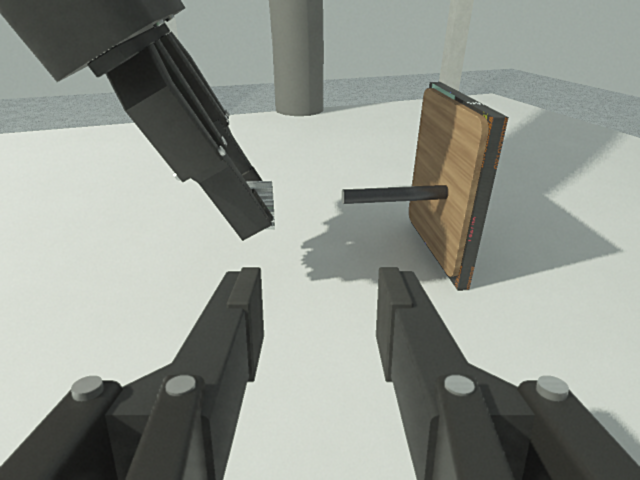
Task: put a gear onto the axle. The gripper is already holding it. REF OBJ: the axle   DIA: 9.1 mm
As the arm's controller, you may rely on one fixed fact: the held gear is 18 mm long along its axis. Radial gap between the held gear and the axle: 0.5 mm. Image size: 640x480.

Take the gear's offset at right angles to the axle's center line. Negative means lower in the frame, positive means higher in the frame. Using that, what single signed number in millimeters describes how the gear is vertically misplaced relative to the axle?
-3.1 mm
